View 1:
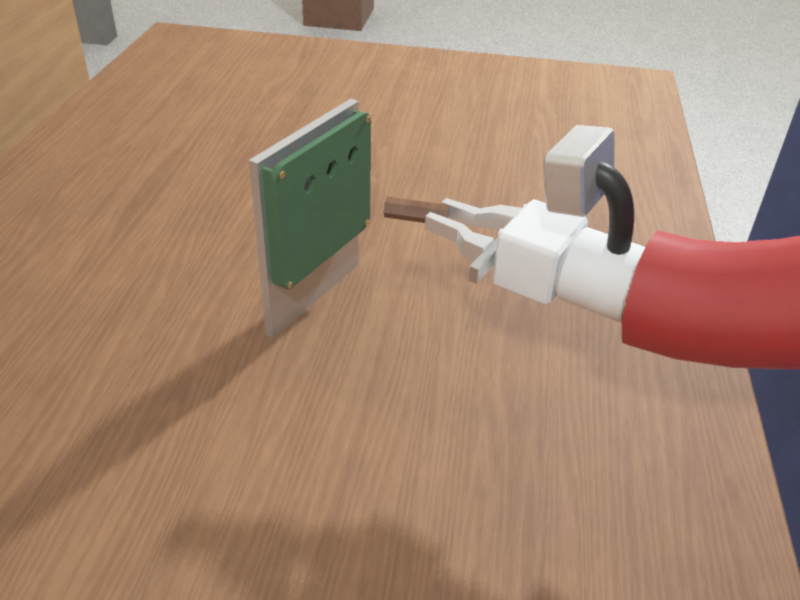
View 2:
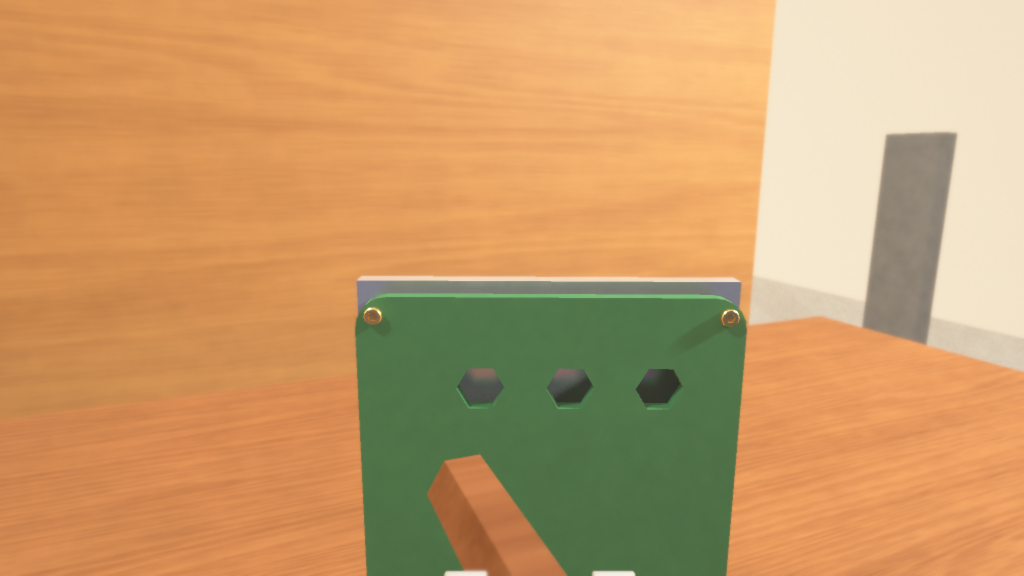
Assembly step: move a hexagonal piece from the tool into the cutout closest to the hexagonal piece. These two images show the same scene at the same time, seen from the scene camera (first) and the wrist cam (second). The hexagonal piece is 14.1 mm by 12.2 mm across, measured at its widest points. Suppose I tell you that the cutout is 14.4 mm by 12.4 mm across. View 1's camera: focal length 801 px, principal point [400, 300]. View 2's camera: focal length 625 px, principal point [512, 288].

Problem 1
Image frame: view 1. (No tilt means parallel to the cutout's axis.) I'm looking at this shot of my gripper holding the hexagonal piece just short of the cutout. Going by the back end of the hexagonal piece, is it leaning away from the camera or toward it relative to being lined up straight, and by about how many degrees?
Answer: Away from the camera, 18°
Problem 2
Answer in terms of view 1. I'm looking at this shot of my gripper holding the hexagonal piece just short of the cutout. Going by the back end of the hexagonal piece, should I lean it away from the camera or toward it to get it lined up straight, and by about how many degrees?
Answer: Toward the camera, 18°
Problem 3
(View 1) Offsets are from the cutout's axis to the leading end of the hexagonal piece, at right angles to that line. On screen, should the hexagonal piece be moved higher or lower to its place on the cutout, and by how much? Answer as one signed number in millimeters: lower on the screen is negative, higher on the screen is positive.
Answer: -3.2 mm
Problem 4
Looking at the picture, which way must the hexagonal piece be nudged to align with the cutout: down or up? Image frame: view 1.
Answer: Down
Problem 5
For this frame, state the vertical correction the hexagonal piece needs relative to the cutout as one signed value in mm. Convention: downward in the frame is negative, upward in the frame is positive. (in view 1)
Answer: -3.2 mm
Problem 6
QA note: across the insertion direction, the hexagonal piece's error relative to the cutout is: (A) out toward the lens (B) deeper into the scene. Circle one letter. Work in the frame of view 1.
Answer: A
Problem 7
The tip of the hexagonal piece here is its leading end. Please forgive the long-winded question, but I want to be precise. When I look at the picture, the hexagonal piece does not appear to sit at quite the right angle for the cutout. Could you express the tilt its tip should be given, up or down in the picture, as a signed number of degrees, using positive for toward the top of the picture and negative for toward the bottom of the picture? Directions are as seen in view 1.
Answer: +12°
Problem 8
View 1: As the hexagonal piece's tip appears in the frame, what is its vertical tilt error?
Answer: Tip tilted down
